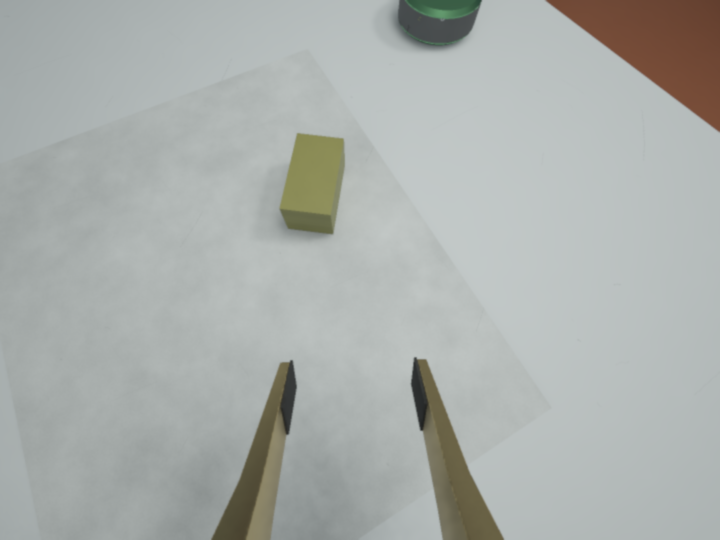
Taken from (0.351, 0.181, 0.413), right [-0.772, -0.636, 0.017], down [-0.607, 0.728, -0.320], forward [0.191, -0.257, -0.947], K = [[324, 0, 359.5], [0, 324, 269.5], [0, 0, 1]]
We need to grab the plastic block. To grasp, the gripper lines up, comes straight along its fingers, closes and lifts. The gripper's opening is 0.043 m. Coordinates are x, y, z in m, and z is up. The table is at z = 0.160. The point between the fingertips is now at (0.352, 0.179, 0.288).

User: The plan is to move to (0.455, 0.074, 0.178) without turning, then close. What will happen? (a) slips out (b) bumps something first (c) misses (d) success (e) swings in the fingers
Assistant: b

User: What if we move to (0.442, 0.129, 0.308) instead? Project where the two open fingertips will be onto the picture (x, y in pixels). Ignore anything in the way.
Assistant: (207, 121) and (315, 121)

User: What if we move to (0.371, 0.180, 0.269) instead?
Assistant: (268, 348) and (368, 346)

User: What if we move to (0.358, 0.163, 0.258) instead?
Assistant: (320, 339) and (411, 337)

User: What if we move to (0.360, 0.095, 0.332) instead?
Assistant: (440, 134) and (578, 133)

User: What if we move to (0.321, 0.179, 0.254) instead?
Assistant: (359, 420) and (454, 418)

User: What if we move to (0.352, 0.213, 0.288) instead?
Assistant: (226, 456) and (353, 452)

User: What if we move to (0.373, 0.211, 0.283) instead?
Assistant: (196, 408) and (313, 405)

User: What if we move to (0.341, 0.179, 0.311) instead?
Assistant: (311, 398) and (457, 395)
